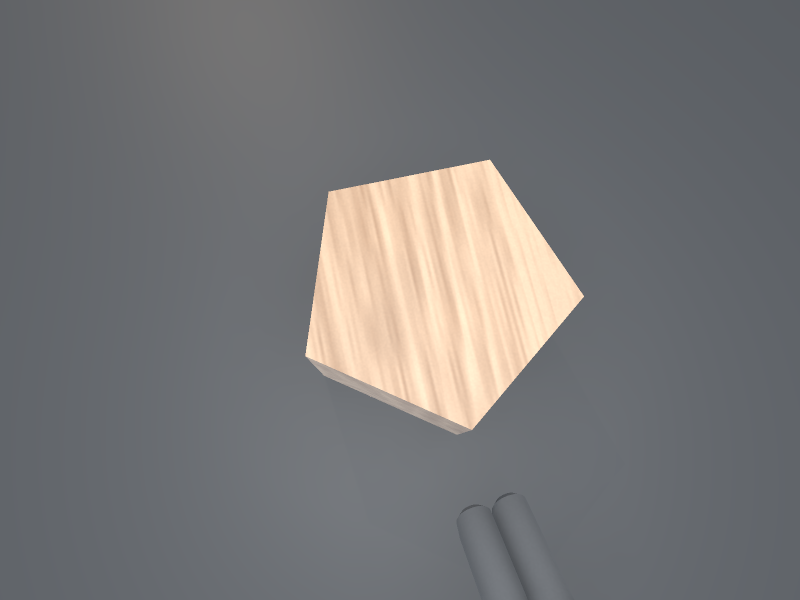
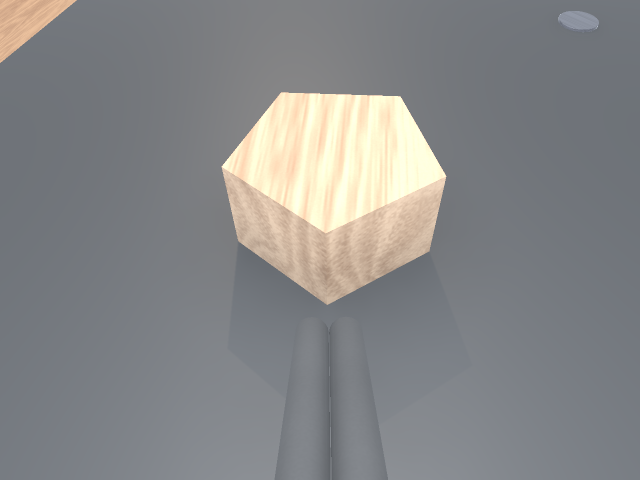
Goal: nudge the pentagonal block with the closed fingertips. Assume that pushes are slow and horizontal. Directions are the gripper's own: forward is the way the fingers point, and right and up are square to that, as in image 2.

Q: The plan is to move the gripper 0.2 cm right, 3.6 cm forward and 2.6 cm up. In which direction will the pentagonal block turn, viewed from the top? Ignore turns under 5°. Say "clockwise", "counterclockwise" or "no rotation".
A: no rotation
